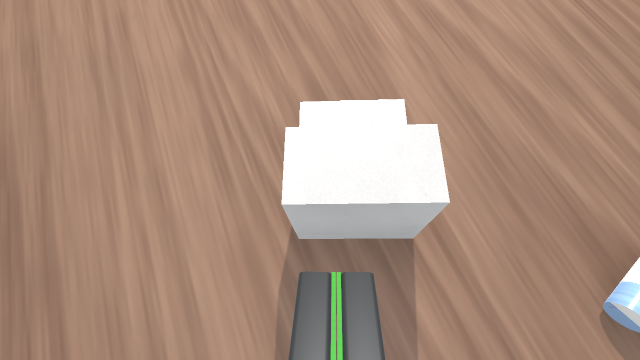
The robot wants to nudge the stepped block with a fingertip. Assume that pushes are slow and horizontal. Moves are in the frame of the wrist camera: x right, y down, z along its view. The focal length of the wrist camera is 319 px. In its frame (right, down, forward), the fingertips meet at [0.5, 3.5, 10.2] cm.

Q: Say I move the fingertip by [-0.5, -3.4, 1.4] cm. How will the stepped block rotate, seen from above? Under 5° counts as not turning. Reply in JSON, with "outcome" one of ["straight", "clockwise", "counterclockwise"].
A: {"outcome": "clockwise"}

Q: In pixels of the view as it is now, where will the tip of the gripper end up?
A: [320, 183]

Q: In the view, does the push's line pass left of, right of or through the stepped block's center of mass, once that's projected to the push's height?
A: Left of it
